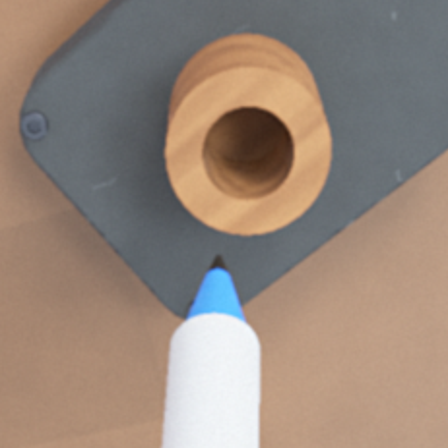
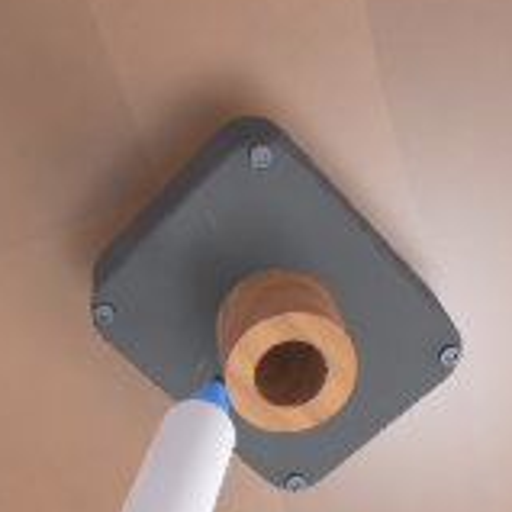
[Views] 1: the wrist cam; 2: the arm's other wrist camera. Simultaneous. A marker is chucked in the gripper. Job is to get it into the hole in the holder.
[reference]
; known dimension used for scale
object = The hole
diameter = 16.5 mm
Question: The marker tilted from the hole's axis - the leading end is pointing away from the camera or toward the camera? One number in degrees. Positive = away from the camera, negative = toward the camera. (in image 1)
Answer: -14

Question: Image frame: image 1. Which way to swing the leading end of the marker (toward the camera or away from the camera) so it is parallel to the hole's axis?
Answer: Away

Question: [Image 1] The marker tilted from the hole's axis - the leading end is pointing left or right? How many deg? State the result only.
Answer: 3° right

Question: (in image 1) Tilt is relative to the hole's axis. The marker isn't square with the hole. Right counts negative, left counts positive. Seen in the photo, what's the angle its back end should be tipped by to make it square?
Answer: -3°

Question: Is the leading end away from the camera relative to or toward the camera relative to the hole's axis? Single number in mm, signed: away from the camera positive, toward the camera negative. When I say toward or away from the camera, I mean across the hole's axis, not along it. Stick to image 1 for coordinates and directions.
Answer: +15.8

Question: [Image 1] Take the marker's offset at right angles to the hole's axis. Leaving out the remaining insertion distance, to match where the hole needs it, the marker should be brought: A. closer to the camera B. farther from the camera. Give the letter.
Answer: A
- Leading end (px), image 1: (218, 258)
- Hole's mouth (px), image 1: (248, 154)
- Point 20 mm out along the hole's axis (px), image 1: (251, 190)
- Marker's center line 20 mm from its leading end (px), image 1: (215, 328)
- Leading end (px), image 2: (219, 377)
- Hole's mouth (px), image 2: (290, 374)
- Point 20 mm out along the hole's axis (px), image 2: (303, 417)
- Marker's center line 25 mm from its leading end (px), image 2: (198, 431)
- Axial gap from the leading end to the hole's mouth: 7.8 mm
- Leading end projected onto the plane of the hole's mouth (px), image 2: (216, 361)
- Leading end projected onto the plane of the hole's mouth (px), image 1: (218, 242)

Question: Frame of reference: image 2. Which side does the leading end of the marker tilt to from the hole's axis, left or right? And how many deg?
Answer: 14° right

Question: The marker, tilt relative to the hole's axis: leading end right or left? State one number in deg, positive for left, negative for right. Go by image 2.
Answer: -14
